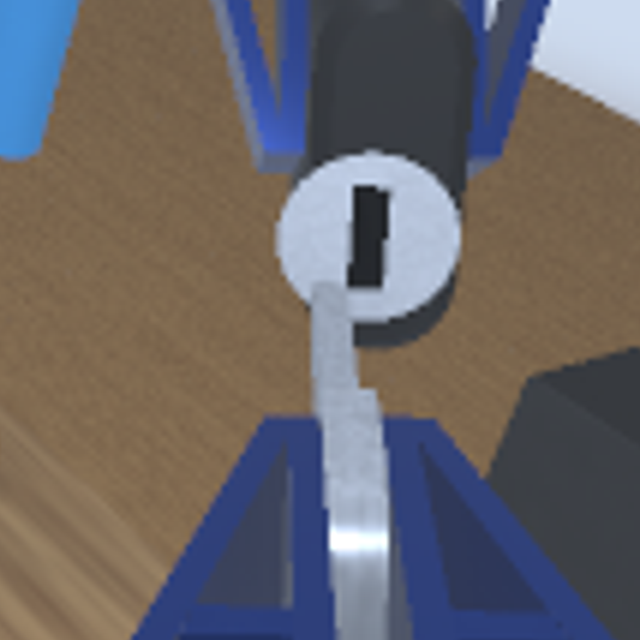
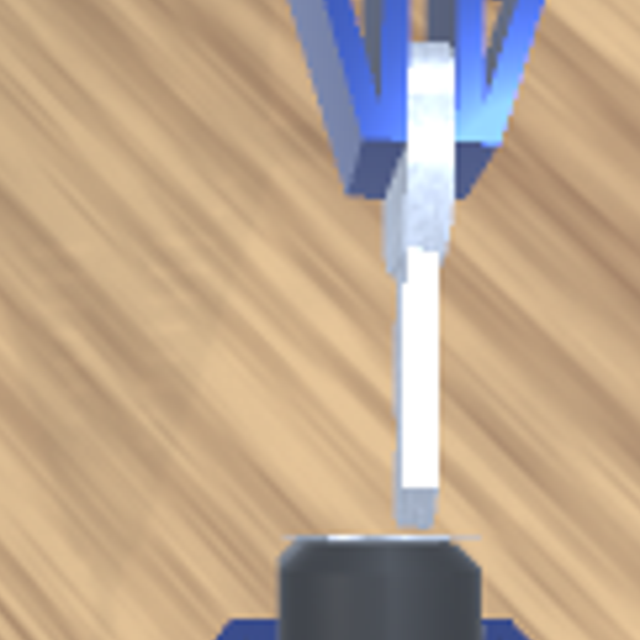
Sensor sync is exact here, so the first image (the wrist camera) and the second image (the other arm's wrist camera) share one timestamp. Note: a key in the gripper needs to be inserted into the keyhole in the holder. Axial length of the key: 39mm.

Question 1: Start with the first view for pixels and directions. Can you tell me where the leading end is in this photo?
(326, 312)

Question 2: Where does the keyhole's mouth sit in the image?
(368, 238)

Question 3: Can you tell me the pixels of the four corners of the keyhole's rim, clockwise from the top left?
(353, 185), (391, 187), (383, 290), (346, 289)

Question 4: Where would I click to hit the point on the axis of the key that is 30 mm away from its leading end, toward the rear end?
(345, 544)

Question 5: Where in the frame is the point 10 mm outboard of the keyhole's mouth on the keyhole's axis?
(380, 293)

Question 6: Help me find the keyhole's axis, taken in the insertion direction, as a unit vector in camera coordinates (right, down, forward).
[0.00, -0.34, 0.94]

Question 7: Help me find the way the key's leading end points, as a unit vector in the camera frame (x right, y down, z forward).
[0.02, -0.37, 0.93]

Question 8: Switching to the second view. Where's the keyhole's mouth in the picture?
(381, 536)

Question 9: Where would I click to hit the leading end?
(414, 528)

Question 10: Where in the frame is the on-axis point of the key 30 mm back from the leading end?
(416, 162)

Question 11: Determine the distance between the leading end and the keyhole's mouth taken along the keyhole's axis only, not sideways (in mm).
0.5 mm

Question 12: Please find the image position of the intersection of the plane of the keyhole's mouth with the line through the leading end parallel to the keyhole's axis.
(414, 534)

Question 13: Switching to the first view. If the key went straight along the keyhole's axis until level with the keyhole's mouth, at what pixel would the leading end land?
(326, 309)

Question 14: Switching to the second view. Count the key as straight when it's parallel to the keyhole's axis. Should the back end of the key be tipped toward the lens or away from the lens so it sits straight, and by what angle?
Toward the lens, 2°

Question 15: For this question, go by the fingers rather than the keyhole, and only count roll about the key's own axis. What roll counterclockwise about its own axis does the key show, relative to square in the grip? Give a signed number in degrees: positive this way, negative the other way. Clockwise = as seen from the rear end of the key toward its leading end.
0

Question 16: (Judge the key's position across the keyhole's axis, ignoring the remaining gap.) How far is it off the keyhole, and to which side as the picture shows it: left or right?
2.4 mm to the right

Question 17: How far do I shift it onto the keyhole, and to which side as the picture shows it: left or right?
2.4 mm to the left

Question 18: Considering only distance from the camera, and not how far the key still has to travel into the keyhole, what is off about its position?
It is too far from the camera
